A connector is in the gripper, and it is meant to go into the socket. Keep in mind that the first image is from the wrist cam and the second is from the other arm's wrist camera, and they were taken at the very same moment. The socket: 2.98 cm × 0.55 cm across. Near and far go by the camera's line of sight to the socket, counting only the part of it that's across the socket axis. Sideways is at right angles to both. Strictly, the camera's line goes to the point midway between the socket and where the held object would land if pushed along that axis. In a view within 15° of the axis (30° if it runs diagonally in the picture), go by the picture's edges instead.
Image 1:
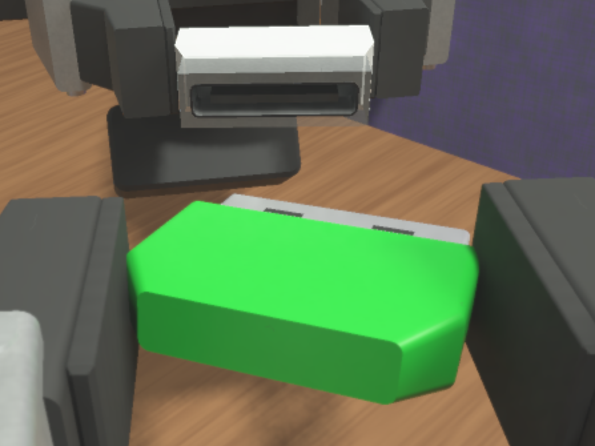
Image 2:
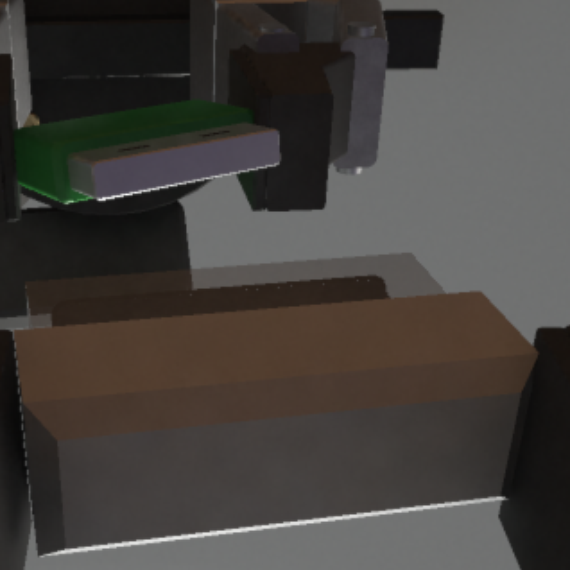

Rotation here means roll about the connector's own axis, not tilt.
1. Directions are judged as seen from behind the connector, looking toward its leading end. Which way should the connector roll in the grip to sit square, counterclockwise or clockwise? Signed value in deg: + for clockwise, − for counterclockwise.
-4
